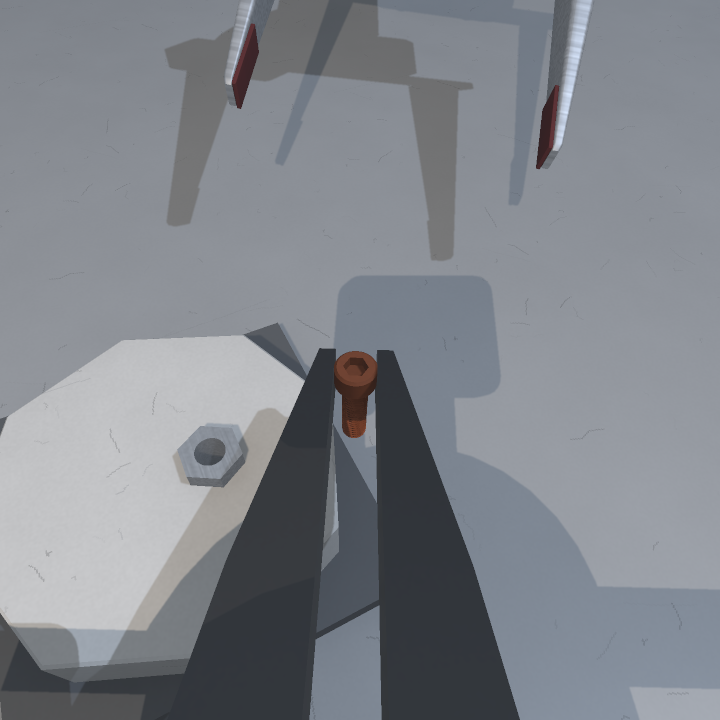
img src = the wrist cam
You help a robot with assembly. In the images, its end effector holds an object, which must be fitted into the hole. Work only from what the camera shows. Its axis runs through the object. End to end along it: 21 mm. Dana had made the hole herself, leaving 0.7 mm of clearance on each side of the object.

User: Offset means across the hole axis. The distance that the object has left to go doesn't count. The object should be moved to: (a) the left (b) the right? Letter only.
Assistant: a

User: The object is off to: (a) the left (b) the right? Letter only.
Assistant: b
